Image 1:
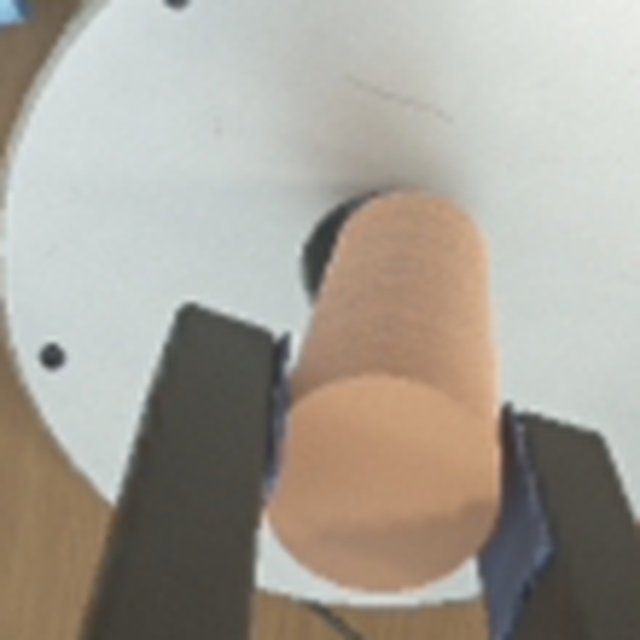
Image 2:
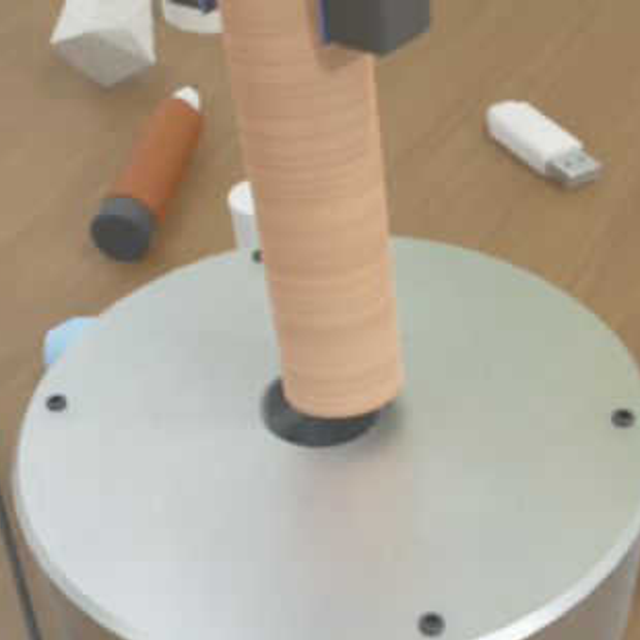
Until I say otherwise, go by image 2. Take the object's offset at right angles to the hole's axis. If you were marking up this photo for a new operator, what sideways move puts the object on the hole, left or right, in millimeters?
Left, 5 mm
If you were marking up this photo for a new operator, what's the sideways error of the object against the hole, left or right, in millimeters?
Right, 5 mm
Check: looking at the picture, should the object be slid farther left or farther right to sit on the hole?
Farther left
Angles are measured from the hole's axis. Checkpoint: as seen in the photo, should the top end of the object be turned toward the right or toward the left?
right
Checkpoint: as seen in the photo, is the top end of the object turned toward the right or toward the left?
left
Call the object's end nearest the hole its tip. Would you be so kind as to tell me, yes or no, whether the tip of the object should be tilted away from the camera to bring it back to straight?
Yes
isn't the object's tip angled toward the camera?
yes
